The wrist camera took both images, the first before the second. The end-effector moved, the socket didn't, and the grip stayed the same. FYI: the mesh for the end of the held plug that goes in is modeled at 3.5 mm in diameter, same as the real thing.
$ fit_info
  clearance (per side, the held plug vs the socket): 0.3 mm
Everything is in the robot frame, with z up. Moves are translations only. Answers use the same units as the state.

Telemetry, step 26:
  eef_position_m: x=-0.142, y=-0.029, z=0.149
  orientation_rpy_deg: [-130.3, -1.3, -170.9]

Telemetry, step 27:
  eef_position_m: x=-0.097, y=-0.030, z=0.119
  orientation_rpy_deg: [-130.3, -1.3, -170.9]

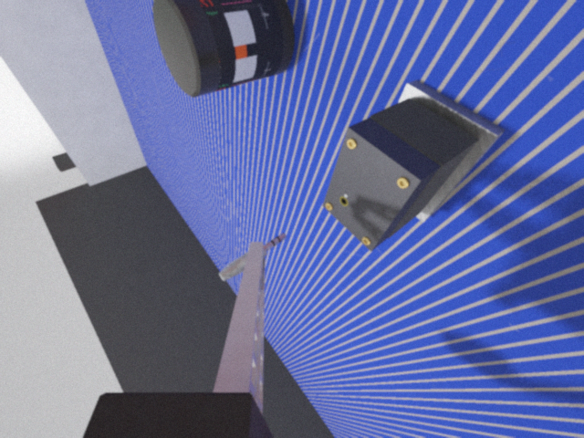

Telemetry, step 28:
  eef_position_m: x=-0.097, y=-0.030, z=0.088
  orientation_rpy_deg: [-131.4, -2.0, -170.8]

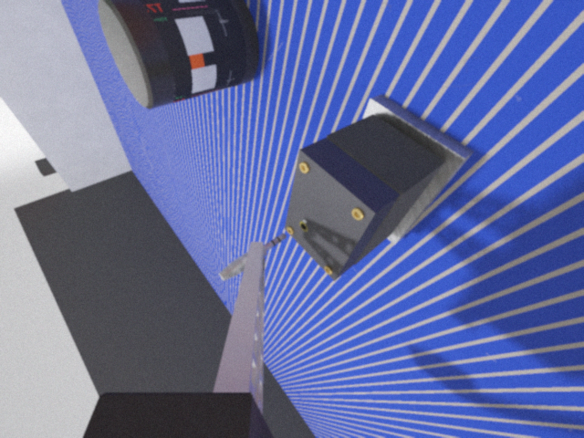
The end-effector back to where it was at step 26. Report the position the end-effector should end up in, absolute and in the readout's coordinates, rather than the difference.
x=-0.142, y=-0.029, z=0.149

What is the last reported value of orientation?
[-131.4, -2.0, -170.8]

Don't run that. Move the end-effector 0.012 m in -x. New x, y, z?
x=-0.109, y=-0.030, z=0.088
